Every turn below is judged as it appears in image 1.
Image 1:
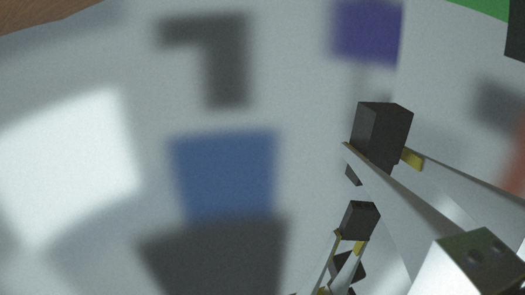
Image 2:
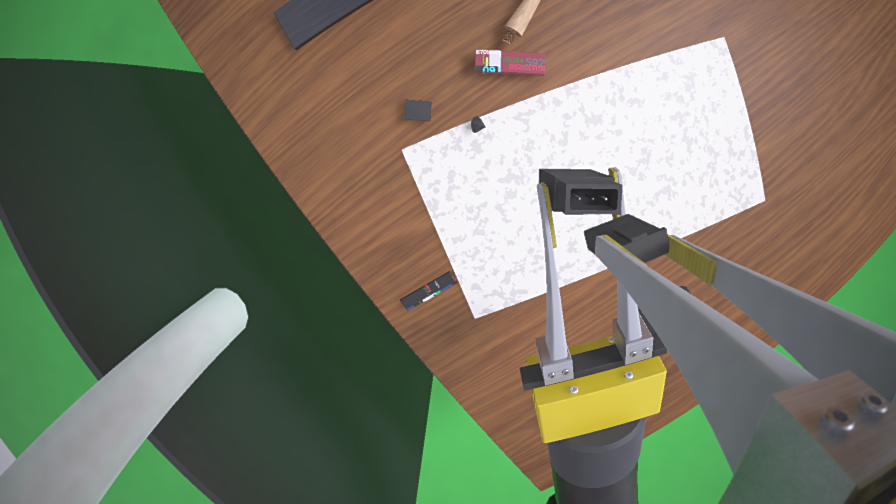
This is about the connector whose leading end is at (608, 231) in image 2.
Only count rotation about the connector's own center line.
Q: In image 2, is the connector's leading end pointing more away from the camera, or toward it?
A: away
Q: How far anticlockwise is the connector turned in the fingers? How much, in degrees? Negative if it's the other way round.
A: -18.8
